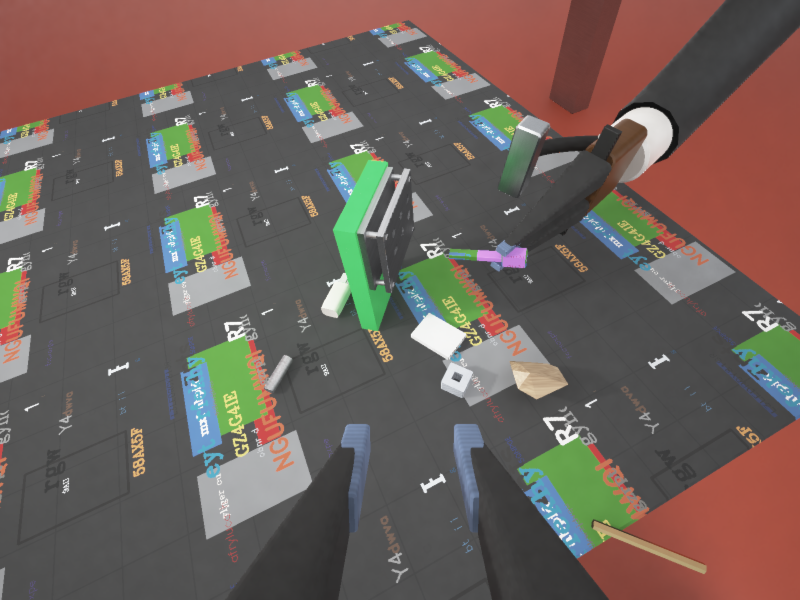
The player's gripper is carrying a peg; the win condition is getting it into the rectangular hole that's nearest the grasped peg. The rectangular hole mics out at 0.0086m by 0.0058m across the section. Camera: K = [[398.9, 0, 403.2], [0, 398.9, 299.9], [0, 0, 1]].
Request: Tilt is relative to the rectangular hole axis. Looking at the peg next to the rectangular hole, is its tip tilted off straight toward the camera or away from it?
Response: Its tip is tilted off away from the camera.

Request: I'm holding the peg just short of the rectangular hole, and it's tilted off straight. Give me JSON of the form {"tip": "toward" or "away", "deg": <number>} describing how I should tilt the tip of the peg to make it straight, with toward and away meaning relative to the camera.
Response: {"tip": "toward", "deg": 5}

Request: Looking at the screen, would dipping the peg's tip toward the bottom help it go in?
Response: No

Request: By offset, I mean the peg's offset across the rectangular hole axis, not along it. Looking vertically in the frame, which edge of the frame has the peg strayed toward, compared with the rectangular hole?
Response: The top edge

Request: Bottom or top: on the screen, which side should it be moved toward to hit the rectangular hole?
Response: bottom

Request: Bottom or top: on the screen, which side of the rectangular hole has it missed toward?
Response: top
